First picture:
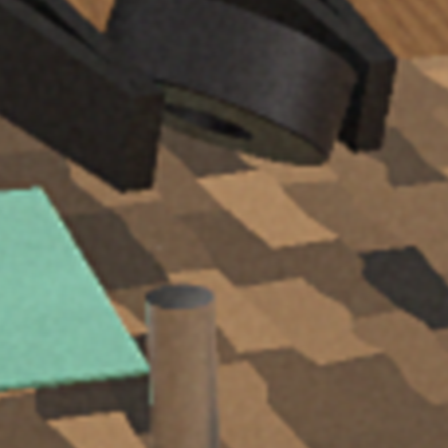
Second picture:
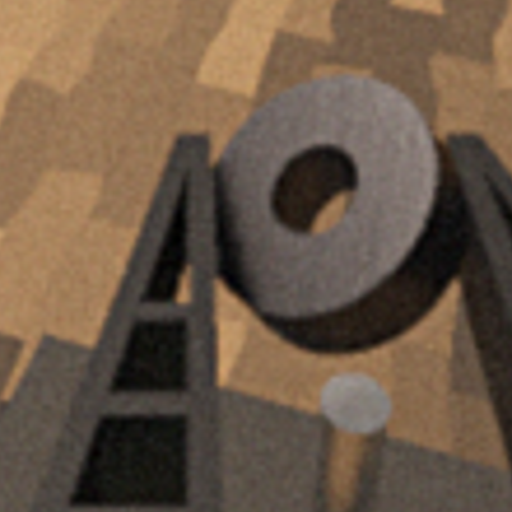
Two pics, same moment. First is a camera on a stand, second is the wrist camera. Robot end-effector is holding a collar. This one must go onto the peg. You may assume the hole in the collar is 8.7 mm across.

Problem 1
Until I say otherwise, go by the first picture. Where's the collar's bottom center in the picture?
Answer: (208, 122)

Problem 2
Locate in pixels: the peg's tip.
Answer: (180, 296)

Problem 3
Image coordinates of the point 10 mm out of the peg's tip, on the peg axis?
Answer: (175, 195)

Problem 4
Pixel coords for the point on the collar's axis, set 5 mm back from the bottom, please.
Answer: (225, 70)

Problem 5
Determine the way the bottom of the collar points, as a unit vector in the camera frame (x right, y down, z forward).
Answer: [-0.30, 0.95, -0.08]

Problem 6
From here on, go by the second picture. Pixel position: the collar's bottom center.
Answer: (354, 233)

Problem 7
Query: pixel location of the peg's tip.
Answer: (355, 402)

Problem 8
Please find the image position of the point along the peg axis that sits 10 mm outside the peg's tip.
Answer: (366, 328)

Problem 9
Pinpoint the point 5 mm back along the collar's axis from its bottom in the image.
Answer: (330, 206)

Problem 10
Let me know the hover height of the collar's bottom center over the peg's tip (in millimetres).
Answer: 17.8 mm

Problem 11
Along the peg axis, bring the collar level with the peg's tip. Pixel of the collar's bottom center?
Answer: (336, 368)

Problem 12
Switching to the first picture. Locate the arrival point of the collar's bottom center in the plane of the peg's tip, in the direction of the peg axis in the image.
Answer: (215, 305)

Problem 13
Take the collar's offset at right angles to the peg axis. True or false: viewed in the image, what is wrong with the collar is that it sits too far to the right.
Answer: True

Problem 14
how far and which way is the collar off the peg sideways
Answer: 3.3 mm right

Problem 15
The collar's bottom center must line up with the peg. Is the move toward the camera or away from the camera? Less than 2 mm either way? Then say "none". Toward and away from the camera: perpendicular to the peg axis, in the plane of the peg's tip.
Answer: Away

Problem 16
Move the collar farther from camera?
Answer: Yes

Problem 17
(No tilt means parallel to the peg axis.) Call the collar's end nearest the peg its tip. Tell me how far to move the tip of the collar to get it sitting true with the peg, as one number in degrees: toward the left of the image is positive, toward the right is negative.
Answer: -20°

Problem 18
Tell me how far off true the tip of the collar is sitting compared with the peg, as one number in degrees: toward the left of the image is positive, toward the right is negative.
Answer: 20°

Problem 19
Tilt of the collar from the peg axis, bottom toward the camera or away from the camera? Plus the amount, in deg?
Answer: Toward, 28°

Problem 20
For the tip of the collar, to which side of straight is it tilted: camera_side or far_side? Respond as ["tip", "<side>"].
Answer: ["tip", "camera_side"]
